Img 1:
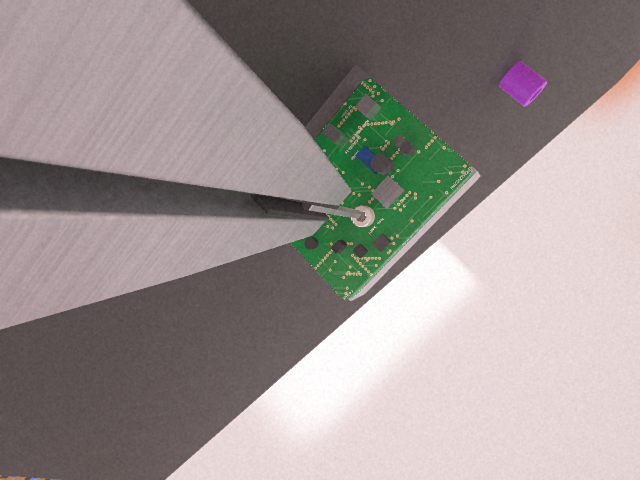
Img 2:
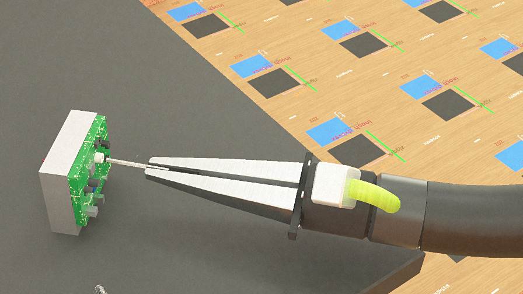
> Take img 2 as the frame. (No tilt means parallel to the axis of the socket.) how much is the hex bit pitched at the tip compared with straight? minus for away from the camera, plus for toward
-2°
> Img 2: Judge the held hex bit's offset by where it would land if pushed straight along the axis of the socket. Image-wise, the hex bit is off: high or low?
Low
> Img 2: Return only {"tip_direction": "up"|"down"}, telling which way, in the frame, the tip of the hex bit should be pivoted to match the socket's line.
{"tip_direction": "down"}
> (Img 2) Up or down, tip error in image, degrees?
Up 2°
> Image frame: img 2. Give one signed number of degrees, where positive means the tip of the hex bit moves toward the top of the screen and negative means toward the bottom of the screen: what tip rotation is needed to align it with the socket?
-2
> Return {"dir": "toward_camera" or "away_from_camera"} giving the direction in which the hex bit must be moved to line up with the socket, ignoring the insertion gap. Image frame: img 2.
{"dir": "toward_camera"}
